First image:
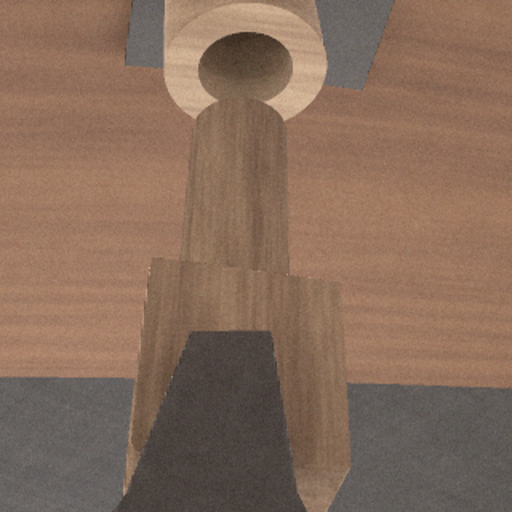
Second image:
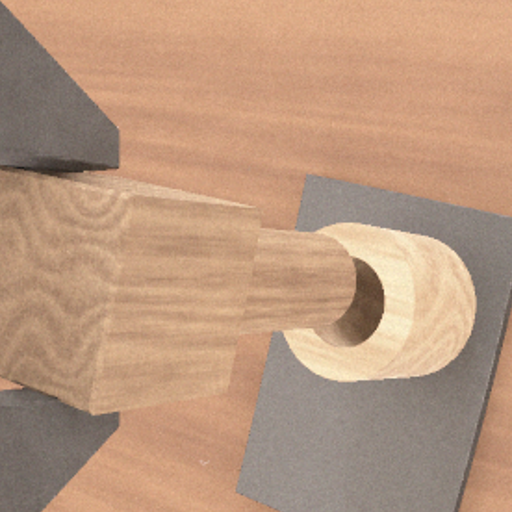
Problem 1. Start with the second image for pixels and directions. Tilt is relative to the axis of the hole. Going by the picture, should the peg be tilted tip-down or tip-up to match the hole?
tip-down
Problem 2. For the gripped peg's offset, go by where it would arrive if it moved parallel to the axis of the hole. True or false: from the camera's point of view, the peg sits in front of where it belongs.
True
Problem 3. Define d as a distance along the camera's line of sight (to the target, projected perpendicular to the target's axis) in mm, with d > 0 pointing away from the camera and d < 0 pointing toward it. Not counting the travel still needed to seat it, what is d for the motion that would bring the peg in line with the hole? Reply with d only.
2
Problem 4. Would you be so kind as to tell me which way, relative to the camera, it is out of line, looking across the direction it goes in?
Toward the camera
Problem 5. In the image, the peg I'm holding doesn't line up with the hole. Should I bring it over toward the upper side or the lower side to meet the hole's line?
lower
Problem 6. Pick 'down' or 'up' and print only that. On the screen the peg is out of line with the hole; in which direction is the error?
up
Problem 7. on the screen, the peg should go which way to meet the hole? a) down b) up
a
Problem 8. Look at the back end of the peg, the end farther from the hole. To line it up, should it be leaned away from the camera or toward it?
Away
